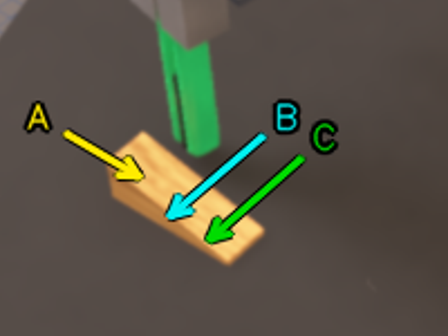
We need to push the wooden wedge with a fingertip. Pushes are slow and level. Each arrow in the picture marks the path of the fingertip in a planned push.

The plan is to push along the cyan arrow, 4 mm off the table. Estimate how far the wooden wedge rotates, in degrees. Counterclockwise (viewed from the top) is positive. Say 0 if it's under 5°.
-26
